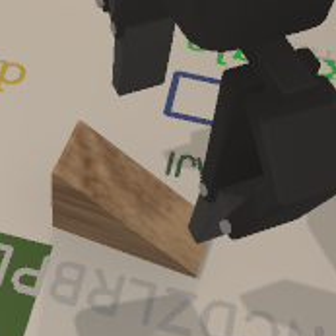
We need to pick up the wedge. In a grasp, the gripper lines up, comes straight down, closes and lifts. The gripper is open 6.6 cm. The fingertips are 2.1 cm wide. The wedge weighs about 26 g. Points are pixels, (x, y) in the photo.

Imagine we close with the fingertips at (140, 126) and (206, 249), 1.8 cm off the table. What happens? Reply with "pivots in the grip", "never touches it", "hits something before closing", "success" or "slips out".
slips out
